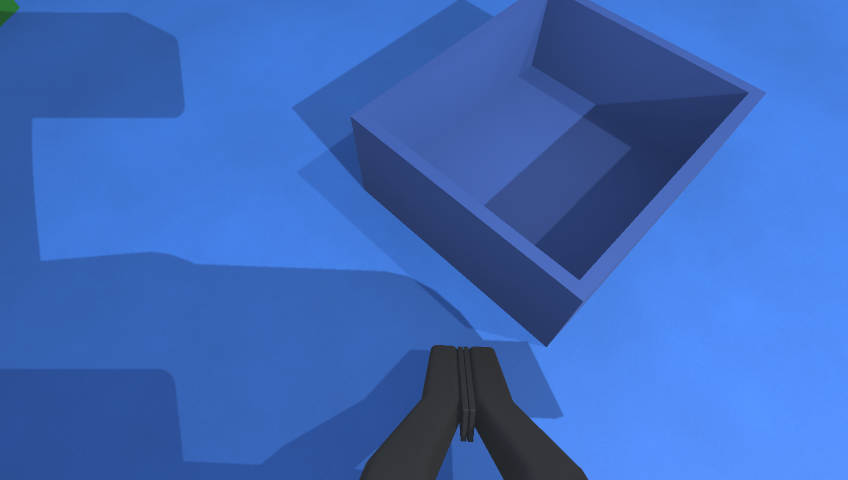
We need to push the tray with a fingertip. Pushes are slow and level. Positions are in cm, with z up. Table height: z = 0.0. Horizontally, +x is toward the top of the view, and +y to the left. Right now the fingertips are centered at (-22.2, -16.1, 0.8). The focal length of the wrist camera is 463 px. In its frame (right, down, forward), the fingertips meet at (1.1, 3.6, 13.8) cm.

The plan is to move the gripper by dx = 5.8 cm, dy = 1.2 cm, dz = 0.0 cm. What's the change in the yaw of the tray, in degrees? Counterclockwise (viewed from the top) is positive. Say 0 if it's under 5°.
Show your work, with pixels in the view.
The push goes from (462, 359) to (422, 199).
In the view, it goes mostly up.
The center of mass is at (544, 154). Projected to the push's height, it's at (540, 166).
The push's line passes left of the center of mass.
Pushing up, left of the center of mass, turns it clockwise.
Answer: -17
